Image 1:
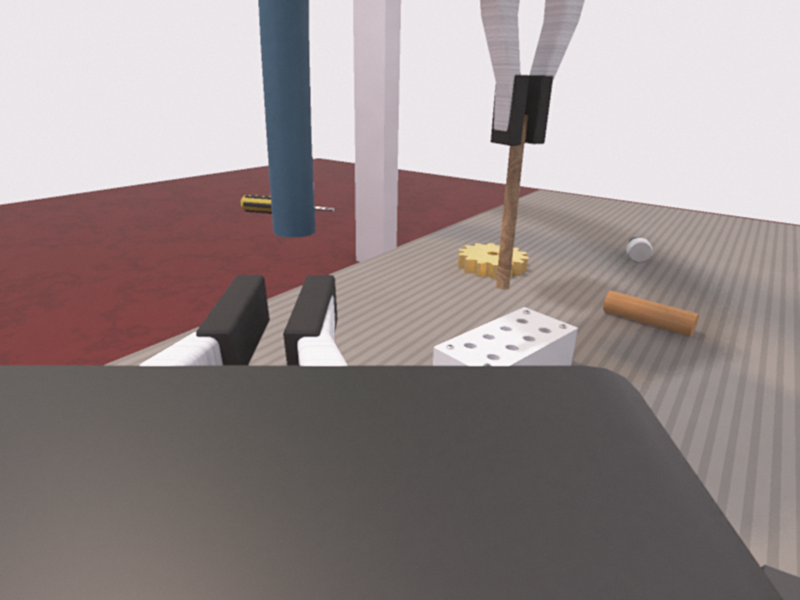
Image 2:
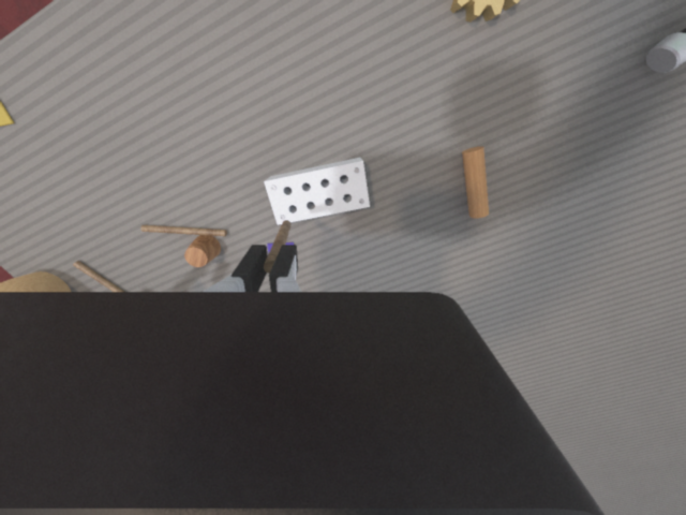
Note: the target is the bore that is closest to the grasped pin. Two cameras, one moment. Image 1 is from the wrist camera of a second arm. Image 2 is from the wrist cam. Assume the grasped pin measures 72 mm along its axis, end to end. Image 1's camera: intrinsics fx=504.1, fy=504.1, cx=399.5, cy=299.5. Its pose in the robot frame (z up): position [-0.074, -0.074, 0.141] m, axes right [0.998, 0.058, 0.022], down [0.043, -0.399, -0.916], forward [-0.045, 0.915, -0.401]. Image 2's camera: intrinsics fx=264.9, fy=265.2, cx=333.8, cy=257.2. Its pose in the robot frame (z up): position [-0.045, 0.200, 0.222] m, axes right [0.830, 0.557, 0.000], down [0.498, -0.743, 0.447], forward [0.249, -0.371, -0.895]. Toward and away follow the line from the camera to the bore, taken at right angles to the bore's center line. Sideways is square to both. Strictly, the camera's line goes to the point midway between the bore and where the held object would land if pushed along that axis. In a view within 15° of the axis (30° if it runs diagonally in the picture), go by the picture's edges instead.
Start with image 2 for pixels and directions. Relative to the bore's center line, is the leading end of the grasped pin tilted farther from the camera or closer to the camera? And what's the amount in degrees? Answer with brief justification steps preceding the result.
If it were straight, the grasped pin would be seen about 22° from end-on
It's seen about 15° from end-on
Its rear end leans 22 - 15 = 7° closer to the camera, so its leading end points farther from the camera
=> farther, 7 degrees

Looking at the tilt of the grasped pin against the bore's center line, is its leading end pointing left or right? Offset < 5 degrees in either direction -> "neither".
neither
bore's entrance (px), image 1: (493, 356)
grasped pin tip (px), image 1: (502, 287)
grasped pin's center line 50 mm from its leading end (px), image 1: (514, 171)
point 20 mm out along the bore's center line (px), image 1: (497, 317)
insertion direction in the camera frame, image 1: [-0.02, 0.92, 0.40]
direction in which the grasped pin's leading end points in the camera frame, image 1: [-0.04, 0.96, 0.28]
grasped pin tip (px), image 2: (286, 224)
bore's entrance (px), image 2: (292, 209)
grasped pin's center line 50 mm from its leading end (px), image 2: (277, 249)
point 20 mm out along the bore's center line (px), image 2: (288, 217)
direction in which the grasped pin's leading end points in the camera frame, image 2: [-0.08, -0.35, 0.93]
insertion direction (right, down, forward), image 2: [0.00, -0.45, 0.89]
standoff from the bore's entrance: 34.5 mm
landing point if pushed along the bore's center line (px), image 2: (293, 209)
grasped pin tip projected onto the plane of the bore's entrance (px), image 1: (494, 356)

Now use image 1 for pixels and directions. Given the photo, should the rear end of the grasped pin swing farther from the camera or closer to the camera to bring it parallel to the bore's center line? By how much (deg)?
closer, 7 degrees
